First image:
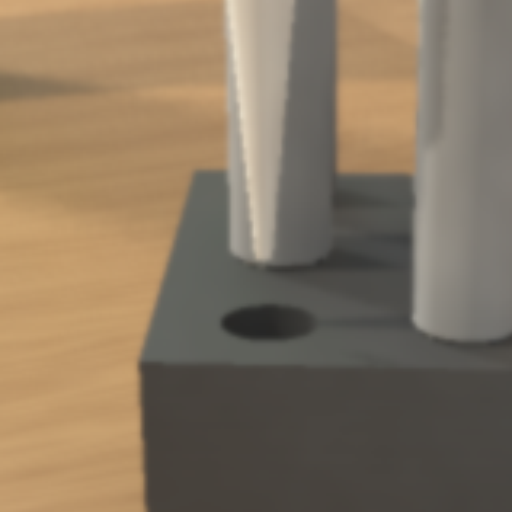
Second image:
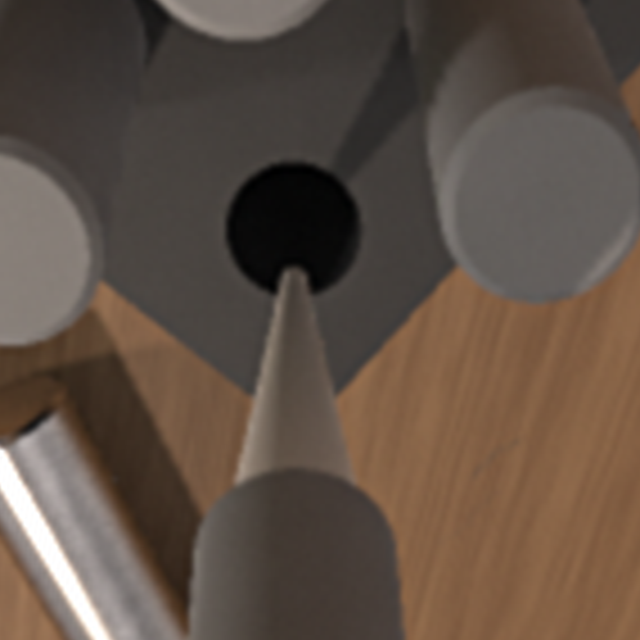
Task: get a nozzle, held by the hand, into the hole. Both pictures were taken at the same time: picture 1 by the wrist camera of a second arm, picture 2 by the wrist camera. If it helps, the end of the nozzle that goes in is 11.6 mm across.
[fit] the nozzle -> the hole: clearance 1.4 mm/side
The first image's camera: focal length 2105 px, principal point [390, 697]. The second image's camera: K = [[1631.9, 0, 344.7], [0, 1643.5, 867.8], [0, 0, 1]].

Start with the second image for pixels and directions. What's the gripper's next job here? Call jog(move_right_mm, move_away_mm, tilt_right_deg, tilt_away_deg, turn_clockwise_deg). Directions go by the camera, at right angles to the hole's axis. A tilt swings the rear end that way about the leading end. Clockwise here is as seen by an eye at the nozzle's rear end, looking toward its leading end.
jog(0.0, -0.9, 0, 0, 0)
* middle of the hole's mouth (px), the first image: [269, 322]
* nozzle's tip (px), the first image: [264, 257]
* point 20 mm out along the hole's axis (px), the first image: [267, 189]
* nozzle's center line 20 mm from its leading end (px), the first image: [262, 118]
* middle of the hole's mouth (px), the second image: [293, 231]
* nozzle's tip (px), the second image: [294, 279]
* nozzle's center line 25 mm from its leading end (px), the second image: [295, 395]
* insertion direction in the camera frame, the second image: [-0.03, -0.68, 0.74]
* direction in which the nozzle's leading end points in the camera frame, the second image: [-0.03, -0.68, 0.74]
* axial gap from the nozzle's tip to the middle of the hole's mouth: 10 mm
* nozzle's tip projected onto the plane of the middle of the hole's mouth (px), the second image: [293, 239]
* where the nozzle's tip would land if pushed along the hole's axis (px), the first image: [264, 323]
